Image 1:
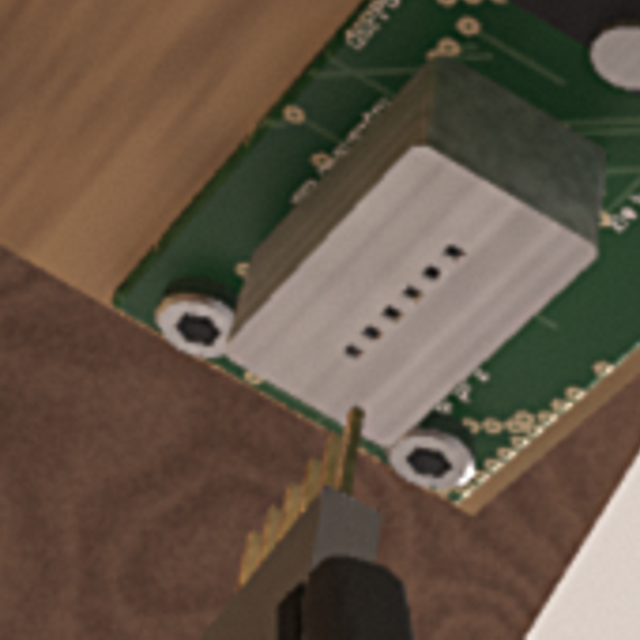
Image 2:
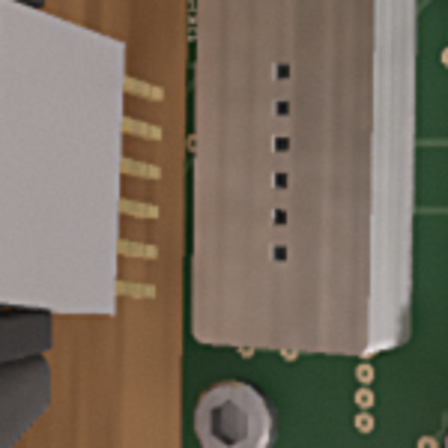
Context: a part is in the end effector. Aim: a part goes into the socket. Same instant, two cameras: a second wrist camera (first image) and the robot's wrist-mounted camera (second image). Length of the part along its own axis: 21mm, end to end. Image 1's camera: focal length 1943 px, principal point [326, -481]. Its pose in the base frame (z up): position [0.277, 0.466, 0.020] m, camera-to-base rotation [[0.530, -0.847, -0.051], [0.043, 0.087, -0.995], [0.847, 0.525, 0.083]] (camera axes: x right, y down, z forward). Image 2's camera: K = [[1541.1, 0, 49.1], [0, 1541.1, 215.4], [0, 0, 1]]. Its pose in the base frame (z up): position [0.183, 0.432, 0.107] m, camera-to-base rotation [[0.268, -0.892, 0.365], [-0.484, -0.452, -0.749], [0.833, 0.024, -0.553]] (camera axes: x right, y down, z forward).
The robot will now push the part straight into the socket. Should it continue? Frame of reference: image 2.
Not yet. Tilt the part's tail end 7° toward the bottom of the picture, pivoting on its tip. Twist it 2° clockwise, as seen from its tail end. Shift the part 2.2 mm toward the top of the picture and 2.8 mm nearer to the camera. Then push it straight in.

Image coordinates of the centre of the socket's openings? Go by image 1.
[401, 304]

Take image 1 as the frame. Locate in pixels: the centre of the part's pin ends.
[305, 475]

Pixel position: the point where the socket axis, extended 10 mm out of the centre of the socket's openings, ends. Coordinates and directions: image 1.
[372, 440]

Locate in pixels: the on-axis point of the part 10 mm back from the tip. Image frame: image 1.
[275, 627]

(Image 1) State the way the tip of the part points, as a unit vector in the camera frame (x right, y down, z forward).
[0.15, -0.38, 0.91]

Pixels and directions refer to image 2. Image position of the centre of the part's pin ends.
[153, 192]

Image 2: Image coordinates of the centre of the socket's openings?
[280, 162]

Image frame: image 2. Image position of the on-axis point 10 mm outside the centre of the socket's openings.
[213, 159]

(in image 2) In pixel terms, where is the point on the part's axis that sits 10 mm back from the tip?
[69, 172]

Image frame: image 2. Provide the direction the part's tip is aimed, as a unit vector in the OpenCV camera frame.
[0.55, 0.10, 0.83]

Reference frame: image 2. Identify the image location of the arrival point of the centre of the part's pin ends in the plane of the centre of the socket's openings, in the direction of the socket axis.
[243, 192]

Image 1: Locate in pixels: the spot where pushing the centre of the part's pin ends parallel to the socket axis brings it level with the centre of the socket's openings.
[347, 299]
